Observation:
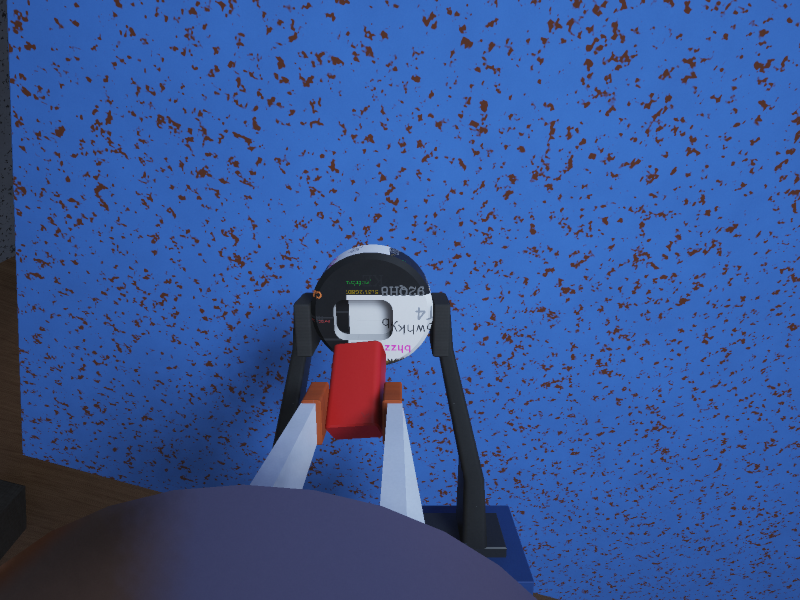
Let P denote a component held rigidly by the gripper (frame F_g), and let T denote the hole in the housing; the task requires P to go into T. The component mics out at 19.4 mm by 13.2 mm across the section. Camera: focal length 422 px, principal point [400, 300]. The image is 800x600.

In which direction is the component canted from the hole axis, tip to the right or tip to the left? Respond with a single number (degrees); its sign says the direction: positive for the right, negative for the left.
-6
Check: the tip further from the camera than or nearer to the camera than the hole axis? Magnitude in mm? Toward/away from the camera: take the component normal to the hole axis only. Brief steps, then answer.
Tip at [360, 349], hole at [363, 320]
Gap along the axis ≈ 4.0 mm
Pushed straight in, it lands at [361, 345]
Its miss has a component of 25.0 px further from the camera
Scale that way ≈ 2.24 px/mm
Offset = 25.0 / 2.24 = 11.2 mm
So: Further, 11.2 mm
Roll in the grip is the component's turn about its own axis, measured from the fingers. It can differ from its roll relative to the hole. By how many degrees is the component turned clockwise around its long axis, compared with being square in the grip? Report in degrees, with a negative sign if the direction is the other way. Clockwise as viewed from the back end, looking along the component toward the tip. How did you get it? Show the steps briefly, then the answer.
Across its tip, its midline runs from [338, 351] to [382, 348]
Square in the fingers, that would run from [338, 349] to [383, 350]
So it's rolled about 10° anticlockwise
So: -10
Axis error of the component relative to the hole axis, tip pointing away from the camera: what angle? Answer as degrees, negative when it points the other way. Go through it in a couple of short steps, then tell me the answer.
If it were straight, the component would be seen about 27° from end-on
It's seen about 60° from end-on
Its back end leans 60 - 27 = 33° further from the camera, so its tip points nearer to the camera
So: -33
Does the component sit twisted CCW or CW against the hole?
It sits twisted 10° CCW.
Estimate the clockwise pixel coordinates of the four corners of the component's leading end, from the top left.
[334, 344], [379, 340], [385, 355], [343, 358]
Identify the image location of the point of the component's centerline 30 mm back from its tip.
[355, 422]
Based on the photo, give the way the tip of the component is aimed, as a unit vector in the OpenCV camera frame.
[0.01, -0.80, 0.61]
